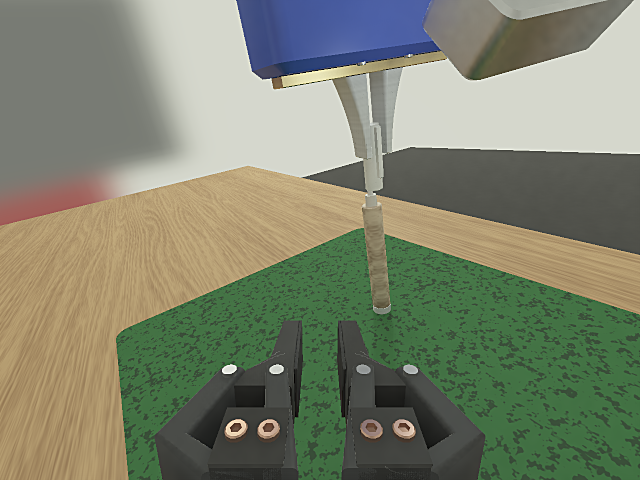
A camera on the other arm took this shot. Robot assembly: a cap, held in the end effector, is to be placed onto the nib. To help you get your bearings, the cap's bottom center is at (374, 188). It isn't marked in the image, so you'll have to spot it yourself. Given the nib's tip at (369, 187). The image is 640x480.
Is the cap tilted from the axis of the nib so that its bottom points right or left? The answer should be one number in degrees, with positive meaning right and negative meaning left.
-1
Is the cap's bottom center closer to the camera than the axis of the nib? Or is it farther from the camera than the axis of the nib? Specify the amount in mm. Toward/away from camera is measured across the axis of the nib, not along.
Hard to tell from this view: probably between 12 mm closer and 0 mm. I'd look again from closer, or from another side.
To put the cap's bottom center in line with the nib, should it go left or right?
left
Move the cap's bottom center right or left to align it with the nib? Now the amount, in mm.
left, 3 mm
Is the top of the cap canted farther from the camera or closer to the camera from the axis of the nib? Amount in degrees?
closer, 4°
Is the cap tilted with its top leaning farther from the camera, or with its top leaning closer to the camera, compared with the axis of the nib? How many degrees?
closer, 4°
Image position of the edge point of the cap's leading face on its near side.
(374, 191)
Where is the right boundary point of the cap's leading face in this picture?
(383, 187)
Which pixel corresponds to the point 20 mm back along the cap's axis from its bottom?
(372, 161)
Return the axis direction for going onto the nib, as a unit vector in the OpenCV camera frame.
[0.16, 0.91, 0.39]
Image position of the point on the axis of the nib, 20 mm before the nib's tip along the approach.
(367, 161)
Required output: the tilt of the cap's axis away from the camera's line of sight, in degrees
71°
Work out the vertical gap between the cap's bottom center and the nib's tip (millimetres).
1 mm
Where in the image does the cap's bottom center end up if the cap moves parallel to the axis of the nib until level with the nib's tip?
(374, 189)
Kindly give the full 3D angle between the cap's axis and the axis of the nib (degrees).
4°
